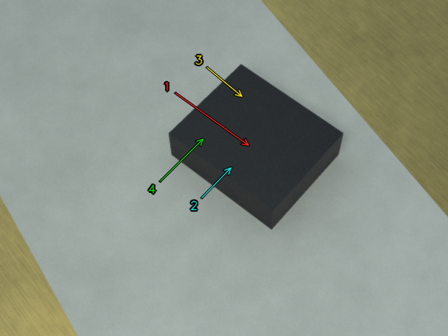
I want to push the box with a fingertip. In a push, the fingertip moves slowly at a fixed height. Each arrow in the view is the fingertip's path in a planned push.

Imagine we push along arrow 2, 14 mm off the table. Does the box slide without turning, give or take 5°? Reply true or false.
true
